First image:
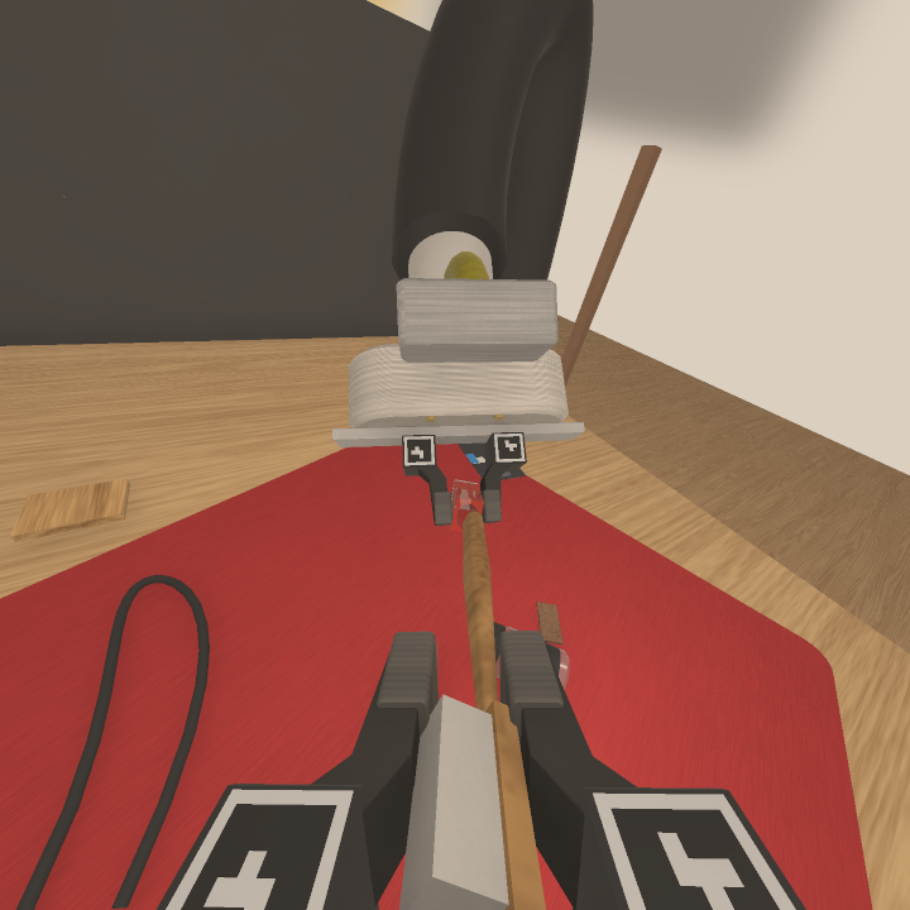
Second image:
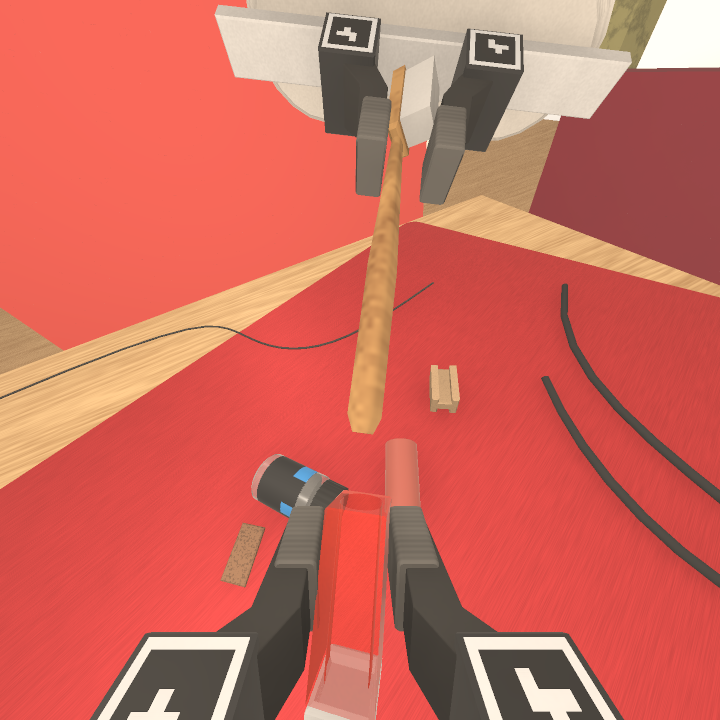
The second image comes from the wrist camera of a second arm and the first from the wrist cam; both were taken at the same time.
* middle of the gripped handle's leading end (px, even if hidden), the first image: (472, 518)
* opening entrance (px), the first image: (467, 516)
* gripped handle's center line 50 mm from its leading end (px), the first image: (477, 586)
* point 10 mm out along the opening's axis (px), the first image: (468, 524)
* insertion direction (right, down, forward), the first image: [-0.01, -0.19, 0.98]
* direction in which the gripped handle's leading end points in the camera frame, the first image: [0.03, -0.25, 0.97]
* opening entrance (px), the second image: (361, 501)
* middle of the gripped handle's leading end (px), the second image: (362, 433)
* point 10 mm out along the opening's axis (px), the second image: (365, 458)
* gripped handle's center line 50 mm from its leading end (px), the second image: (384, 252)
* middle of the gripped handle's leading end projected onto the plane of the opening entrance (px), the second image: (356, 507)
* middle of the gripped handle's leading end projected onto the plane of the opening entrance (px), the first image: (469, 506)
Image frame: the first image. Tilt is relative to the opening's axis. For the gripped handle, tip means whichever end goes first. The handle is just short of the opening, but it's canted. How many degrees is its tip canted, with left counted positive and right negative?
-3°
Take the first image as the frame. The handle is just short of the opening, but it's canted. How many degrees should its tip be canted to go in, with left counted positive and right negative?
+3°
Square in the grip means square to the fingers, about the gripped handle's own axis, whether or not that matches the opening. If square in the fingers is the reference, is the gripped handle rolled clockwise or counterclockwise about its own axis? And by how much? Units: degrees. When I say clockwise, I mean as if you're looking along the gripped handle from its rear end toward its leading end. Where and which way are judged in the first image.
clockwise, 28 degrees
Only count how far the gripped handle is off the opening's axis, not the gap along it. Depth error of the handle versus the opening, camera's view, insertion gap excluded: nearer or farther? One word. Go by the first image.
nearer
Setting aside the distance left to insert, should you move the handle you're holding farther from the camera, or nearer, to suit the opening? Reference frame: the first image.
Farther
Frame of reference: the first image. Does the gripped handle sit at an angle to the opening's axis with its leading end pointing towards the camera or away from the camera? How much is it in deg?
towards, 3 degrees
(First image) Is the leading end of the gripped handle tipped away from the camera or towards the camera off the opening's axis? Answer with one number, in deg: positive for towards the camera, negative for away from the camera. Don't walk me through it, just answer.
3
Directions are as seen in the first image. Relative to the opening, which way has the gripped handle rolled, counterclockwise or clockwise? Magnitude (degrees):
clockwise, 16 degrees
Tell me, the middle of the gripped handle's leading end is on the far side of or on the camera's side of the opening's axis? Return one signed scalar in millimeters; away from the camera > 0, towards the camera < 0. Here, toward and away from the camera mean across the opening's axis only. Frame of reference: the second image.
-5
